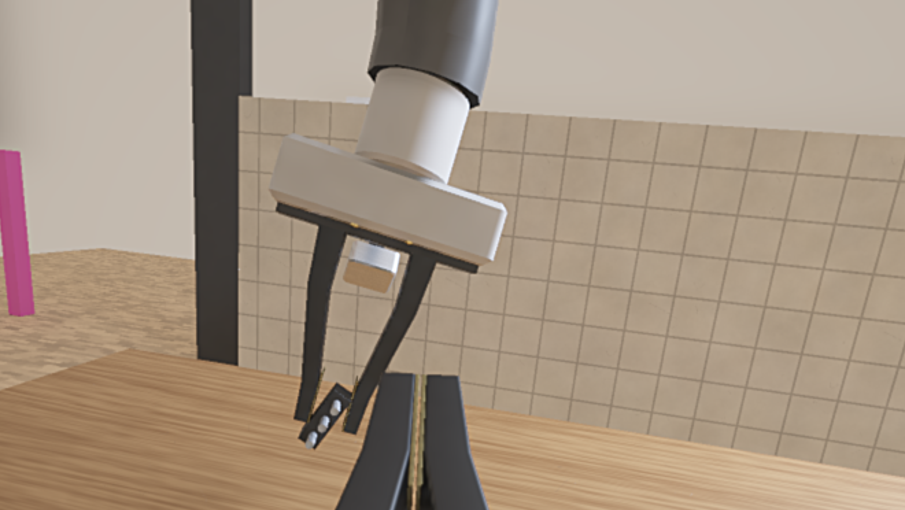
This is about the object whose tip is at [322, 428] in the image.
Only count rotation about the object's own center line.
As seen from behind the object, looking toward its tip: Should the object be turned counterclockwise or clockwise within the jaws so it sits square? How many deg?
Clockwise, 21°

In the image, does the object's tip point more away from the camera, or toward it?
Toward

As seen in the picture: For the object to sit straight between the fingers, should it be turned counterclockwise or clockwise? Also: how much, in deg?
Counterclockwise, 21°

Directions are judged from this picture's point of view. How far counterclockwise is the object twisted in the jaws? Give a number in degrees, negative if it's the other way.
-21
